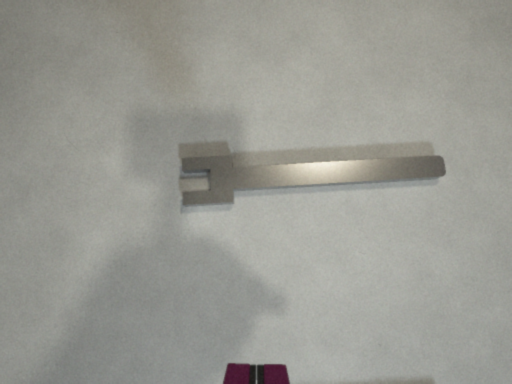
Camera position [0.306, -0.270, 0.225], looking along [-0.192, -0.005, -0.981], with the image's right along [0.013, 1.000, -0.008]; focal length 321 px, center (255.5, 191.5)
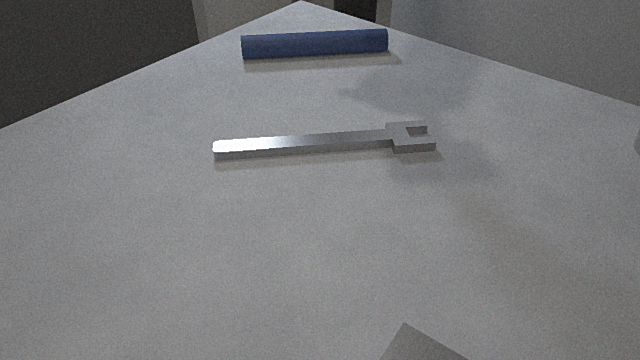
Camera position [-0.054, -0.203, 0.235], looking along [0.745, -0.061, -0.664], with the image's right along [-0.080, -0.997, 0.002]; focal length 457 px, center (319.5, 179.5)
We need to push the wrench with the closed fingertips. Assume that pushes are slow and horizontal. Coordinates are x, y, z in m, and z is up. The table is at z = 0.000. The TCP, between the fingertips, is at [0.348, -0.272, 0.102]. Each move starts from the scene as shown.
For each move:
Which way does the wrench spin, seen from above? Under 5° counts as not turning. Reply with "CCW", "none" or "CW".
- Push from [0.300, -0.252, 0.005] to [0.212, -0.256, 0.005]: CW
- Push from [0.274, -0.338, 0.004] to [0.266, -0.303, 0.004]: none
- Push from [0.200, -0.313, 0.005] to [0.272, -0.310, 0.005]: CCW
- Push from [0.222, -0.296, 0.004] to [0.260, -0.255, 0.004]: CCW
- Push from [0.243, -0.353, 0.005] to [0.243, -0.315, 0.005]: none
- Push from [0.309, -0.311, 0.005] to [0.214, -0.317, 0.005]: CW
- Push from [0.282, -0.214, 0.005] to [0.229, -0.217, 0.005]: CCW
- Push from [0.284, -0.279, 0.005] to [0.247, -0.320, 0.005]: CW
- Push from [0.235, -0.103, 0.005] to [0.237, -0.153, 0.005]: none
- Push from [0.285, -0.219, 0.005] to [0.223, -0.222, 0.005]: CCW
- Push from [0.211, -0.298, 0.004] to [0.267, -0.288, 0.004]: CCW
